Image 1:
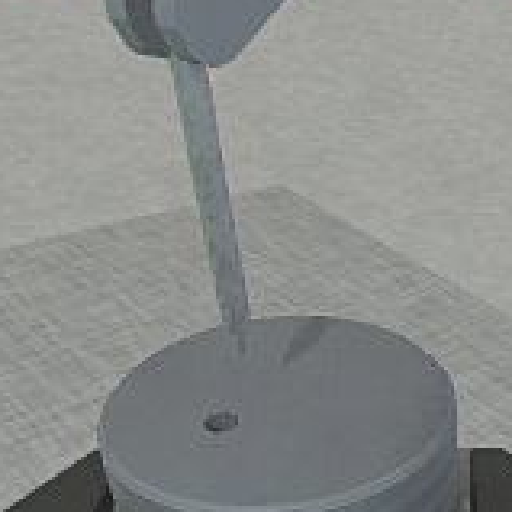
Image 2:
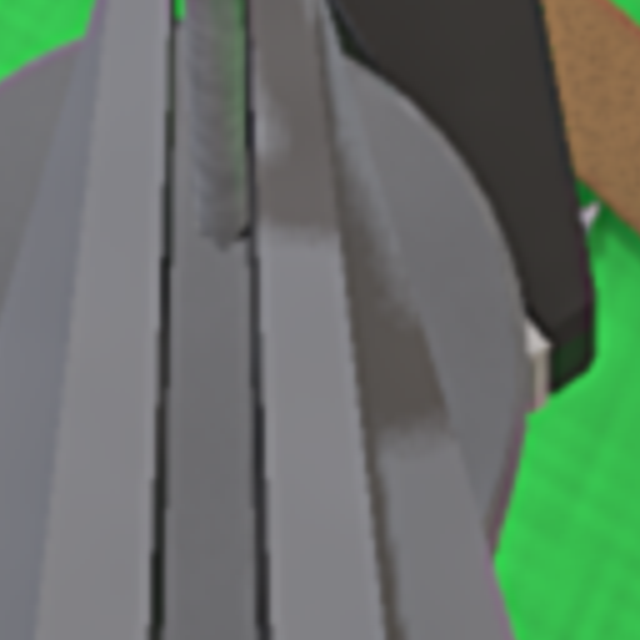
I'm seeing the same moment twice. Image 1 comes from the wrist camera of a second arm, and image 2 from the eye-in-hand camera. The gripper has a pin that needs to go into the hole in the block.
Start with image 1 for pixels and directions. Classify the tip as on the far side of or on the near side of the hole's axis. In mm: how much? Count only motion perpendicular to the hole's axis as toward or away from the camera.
3.1 mm to the far side

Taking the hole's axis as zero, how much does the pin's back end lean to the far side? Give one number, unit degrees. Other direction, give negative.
-3
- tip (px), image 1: [242, 352]
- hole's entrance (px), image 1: [221, 422]
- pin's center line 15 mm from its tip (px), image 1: [217, 217]
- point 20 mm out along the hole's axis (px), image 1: [187, 243]
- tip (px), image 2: [224, 248]
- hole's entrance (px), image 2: [226, 211]
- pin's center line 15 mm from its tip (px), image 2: [218, 114]
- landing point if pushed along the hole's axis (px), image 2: [224, 292]
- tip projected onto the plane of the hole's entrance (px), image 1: [250, 402]
